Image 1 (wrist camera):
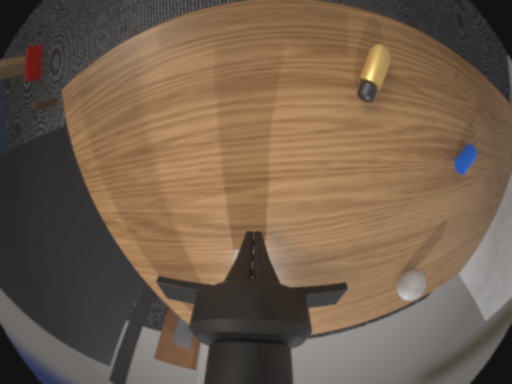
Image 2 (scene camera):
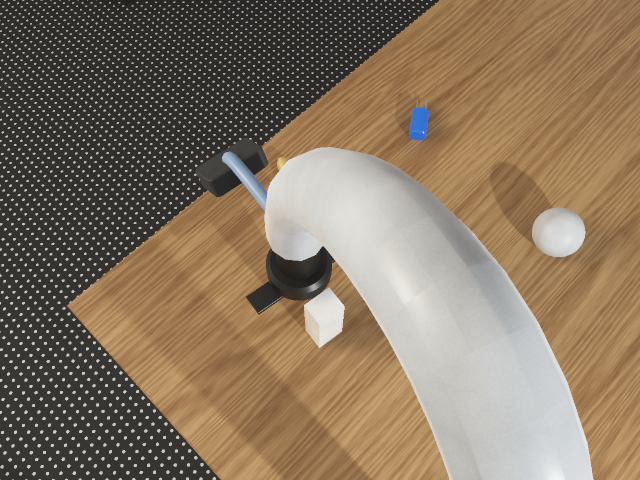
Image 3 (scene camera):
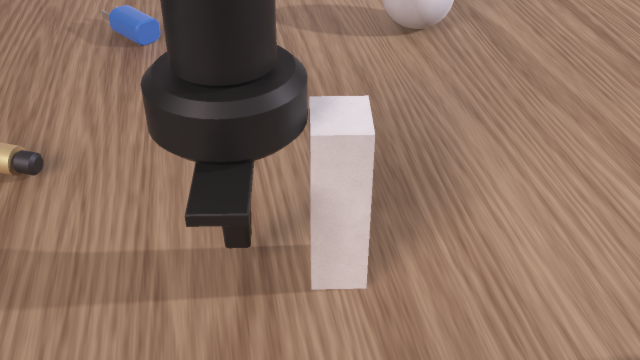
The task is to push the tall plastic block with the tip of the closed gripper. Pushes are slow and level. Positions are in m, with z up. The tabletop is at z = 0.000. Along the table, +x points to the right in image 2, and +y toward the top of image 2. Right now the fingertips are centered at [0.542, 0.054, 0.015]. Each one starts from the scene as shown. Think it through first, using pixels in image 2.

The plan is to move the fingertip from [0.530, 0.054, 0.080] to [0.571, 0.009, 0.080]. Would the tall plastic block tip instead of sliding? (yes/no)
Center of mass: [324, 319]
Path: [287, 271] to [325, 311]
The push is 0.080 m up, and the edge of the base is 0.014 m past the center of mass.
Tipping takes table friction over about 0.2, and most tables have more.
Answer: yes

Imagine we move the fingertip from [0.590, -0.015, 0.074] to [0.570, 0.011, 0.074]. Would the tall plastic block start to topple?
Center of mass: [324, 319]
Path: [344, 335] to [325, 311]
The push is 0.074 m up, and the edge of the base is 0.013 m past the center of mass.
Tipping takes table friction over about 0.2, and most tables have more.
Answer: Yes
